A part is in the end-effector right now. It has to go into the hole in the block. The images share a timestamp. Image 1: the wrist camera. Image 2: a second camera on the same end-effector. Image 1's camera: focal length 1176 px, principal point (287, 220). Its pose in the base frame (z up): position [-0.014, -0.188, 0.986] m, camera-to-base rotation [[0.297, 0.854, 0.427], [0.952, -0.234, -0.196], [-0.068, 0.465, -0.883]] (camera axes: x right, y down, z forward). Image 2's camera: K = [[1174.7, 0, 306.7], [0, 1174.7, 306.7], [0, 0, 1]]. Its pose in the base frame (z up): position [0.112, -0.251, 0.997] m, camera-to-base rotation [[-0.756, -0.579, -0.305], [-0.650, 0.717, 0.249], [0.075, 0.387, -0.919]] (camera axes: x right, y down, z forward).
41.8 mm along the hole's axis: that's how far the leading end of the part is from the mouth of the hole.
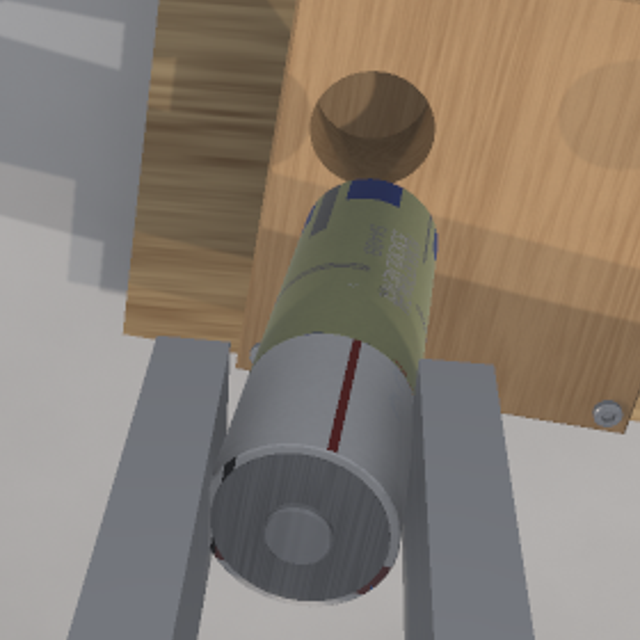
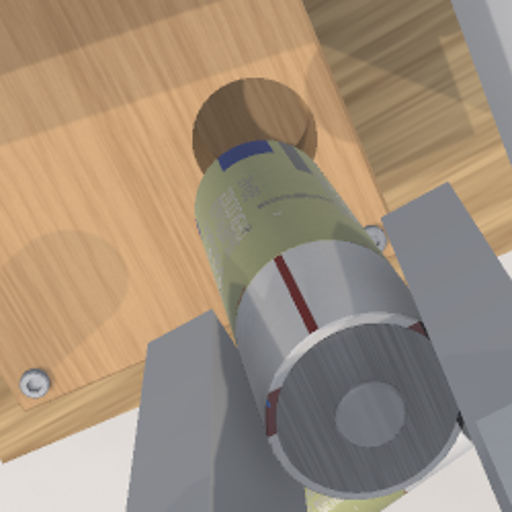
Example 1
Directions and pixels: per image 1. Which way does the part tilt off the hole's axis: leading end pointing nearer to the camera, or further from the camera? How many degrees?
further, 3 degrees
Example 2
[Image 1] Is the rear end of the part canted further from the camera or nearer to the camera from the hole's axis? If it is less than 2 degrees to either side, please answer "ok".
nearer
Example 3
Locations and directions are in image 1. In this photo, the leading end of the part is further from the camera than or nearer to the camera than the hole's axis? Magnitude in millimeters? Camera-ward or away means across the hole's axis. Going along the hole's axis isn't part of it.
further, 1 mm
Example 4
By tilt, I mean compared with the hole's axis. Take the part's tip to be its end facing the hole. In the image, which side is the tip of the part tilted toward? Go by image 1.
Right
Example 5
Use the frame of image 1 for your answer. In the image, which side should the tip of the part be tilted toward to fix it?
Left
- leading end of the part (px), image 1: (370, 239)
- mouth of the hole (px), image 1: (372, 130)
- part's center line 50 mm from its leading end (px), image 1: (326, 420)
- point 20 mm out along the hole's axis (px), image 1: (371, 176)
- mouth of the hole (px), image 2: (255, 140)
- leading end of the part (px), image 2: (262, 206)
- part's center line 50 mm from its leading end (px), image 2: (328, 332)
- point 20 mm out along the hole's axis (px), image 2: (259, 170)
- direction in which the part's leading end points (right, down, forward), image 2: [-0.19, -0.37, 0.91]
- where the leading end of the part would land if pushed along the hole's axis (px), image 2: (253, 137)
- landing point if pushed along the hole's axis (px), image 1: (371, 133)
